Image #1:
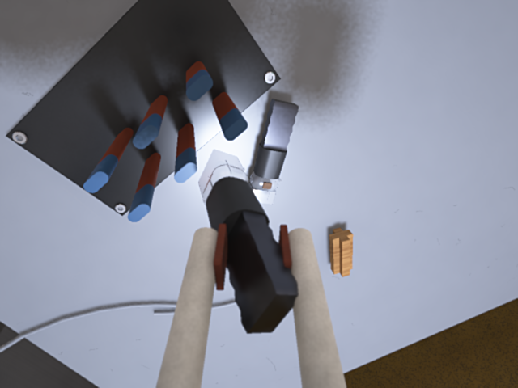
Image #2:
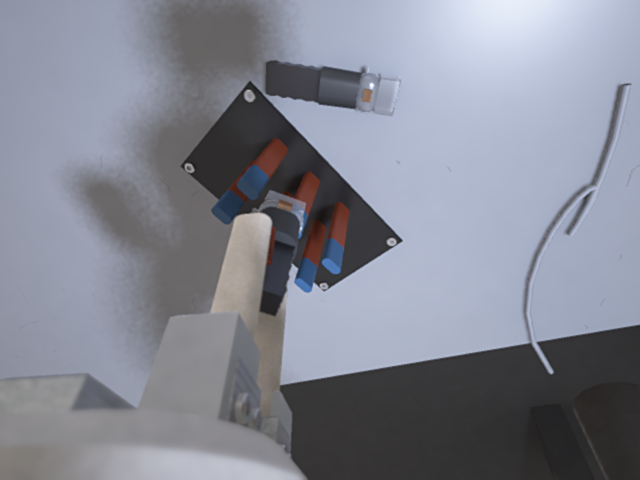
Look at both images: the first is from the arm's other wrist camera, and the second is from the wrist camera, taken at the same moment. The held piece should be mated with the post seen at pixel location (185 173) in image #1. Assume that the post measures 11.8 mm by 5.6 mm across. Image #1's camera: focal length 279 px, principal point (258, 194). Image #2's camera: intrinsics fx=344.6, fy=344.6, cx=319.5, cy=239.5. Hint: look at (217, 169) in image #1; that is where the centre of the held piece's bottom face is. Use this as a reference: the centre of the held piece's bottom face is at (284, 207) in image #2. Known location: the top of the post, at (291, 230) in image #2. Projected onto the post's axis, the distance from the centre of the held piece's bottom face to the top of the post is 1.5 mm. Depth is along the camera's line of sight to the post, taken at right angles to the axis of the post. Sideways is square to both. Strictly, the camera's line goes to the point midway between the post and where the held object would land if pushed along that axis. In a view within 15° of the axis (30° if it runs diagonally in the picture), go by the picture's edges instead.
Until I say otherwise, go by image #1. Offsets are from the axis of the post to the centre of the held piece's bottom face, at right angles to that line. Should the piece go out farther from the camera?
Yes
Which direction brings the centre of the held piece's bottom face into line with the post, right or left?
Left
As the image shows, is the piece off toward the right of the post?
Yes
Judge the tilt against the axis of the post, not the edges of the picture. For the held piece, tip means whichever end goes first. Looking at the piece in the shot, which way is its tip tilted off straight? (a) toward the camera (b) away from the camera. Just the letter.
a
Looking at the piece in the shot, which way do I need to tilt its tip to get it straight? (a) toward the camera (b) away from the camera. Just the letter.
b
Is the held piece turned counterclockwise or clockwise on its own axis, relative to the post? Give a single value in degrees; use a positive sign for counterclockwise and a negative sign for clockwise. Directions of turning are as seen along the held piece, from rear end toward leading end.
25
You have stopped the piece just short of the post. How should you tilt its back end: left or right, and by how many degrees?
Left, 5°
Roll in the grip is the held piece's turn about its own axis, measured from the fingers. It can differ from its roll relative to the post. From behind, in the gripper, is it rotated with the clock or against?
with
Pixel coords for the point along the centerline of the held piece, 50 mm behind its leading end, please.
(249, 252)
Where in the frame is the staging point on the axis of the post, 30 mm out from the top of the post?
(185, 209)
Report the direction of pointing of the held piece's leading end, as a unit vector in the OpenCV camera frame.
[-0.31, -0.57, 0.76]
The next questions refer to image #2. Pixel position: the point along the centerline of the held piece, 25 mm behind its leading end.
(276, 230)
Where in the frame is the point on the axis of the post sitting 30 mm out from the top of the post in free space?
(276, 266)
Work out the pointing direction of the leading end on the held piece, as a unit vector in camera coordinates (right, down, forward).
[0.03, -0.46, 0.89]
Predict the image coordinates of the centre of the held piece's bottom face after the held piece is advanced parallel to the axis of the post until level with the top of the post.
(284, 205)
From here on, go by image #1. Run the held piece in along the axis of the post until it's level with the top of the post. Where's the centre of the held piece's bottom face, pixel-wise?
(217, 168)
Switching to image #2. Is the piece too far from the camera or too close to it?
Too close to the camera, by 12 mm.
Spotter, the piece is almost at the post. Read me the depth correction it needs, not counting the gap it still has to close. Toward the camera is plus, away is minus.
-12 mm
